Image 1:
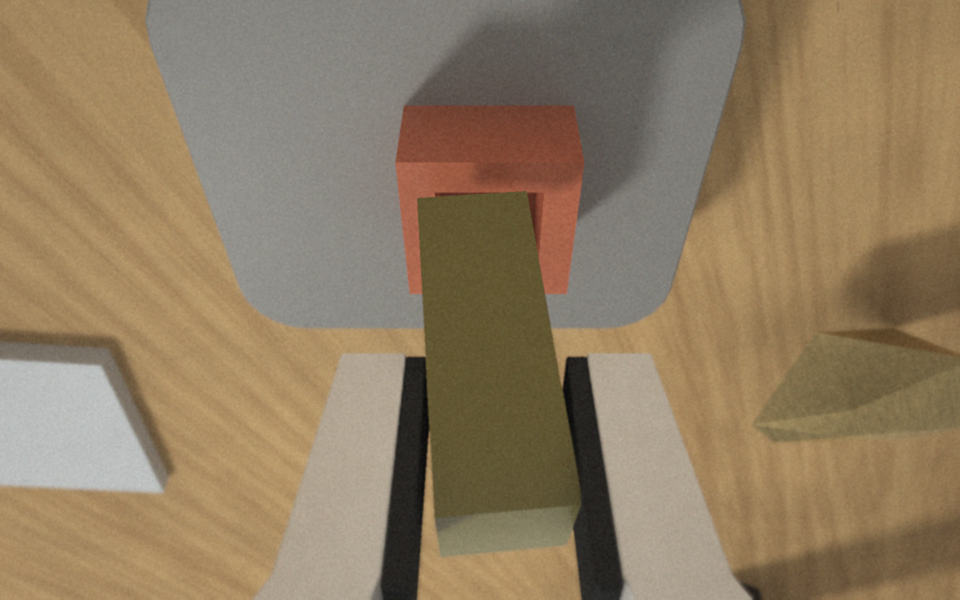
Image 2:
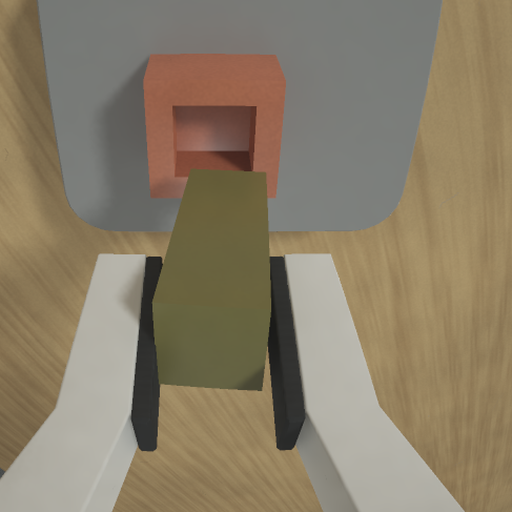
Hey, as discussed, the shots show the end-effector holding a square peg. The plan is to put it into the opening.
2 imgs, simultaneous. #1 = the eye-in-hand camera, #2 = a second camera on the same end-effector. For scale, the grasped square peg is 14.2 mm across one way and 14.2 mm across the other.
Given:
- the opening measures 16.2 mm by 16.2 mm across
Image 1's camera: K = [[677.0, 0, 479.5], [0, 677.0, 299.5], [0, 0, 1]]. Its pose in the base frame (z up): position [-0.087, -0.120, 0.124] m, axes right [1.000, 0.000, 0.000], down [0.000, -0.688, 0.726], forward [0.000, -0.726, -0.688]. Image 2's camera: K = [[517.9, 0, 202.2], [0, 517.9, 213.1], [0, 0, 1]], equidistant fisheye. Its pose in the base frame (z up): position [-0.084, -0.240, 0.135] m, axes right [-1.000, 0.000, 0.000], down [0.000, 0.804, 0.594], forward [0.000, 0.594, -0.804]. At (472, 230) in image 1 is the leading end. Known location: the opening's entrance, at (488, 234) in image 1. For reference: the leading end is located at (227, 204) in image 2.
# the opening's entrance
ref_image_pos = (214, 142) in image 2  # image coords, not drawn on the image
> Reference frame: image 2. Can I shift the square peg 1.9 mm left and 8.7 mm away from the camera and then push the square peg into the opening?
No. That move goes the wrong way. Tilt the square peg's tail end 5 deg right and 9 deg away from the camera, pivoting on its leading end. Move the square peg 1.9 mm left and 8.7 mm towards the camera. Then push it straight in.
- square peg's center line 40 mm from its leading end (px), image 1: (505, 521)
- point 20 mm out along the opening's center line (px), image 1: (490, 331)
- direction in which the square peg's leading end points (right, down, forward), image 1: [-0.09, -0.82, 0.57]
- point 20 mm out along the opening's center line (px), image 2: (216, 200)
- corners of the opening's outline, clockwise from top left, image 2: (172, 105), (256, 106), (252, 177), (174, 176)
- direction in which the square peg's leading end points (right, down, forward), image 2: [0.09, -0.46, 0.88]
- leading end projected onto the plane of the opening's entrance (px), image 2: (225, 178)
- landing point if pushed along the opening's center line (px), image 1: (472, 190)

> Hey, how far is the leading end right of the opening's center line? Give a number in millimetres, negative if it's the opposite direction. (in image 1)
-2.5

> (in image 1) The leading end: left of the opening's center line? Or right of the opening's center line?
left
